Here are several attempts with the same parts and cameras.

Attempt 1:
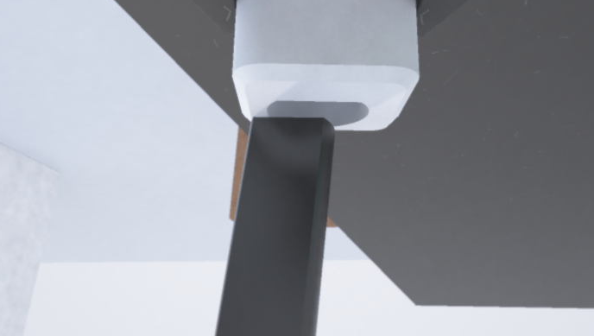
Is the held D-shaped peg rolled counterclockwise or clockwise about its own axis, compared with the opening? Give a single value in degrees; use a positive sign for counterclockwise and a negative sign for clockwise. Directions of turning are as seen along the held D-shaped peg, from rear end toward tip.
11.7
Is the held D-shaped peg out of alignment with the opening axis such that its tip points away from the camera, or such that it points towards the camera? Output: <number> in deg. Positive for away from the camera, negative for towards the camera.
9.8
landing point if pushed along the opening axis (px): [293, 122]

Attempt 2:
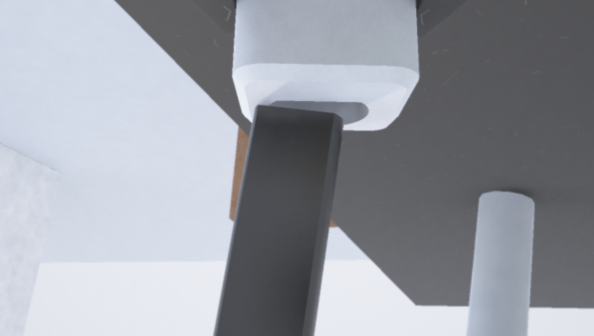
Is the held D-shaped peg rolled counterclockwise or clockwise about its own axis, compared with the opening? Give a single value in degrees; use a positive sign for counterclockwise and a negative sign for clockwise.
7.3
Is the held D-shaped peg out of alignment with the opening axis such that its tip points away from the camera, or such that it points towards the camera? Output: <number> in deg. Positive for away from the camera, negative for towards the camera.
-1.6
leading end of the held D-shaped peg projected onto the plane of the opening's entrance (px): [299, 110]

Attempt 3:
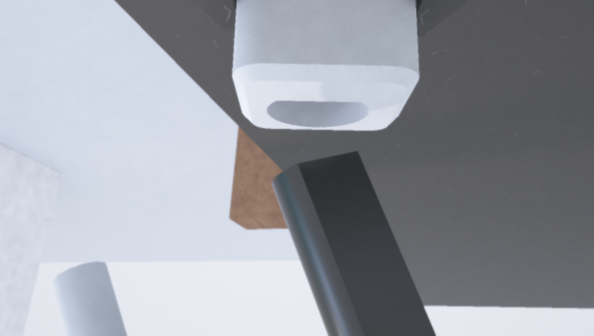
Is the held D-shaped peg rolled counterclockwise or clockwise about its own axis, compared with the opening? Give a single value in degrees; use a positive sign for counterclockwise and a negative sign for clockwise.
-30.9
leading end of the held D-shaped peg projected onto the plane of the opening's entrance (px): [315, 111]

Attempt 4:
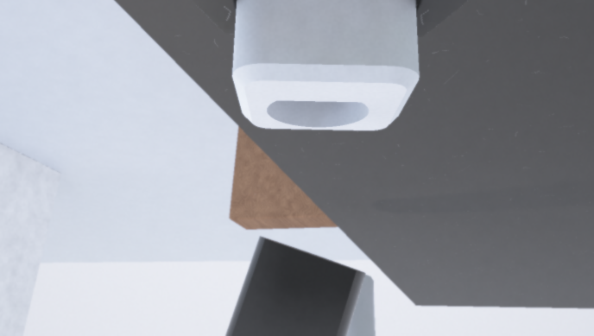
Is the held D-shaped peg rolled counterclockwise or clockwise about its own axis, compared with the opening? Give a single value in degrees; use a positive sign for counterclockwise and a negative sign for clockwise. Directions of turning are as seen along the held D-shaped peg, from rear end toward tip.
4.5
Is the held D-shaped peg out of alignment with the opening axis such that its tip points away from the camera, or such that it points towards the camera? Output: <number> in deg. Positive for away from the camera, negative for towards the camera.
-5.2
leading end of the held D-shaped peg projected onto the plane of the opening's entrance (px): [314, 85]

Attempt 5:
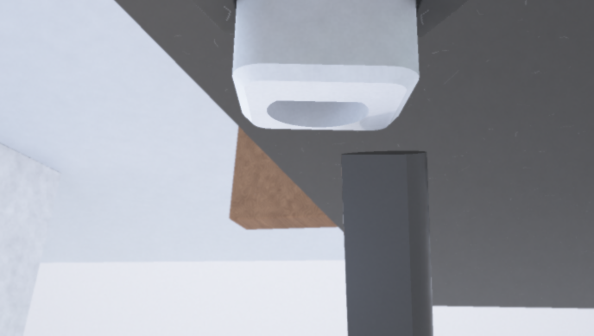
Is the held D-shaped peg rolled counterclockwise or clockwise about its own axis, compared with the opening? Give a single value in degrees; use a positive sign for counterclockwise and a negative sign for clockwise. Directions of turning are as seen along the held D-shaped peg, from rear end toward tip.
34.7
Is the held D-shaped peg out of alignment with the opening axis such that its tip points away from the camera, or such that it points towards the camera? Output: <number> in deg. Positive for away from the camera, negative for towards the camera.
-17.5
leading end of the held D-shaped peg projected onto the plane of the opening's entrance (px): [382, 126]

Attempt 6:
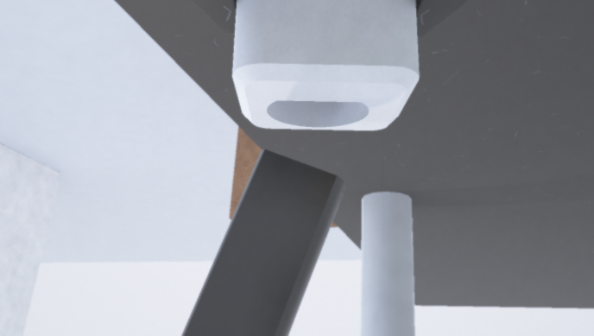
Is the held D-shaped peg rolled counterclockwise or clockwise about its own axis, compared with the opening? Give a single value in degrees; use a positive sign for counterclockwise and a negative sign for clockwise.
7.9
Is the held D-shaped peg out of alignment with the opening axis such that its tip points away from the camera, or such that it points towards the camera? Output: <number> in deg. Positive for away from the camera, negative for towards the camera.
-0.9
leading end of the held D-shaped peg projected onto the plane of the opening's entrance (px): [304, 113]

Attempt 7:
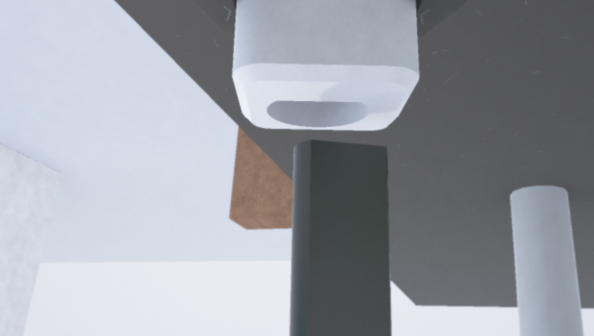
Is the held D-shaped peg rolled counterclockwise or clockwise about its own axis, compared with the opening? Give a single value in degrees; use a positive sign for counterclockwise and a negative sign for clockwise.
-14.0
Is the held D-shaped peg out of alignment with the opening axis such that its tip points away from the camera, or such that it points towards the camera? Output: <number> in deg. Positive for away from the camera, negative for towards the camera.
-0.1
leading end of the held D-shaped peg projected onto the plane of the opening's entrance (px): [340, 109]
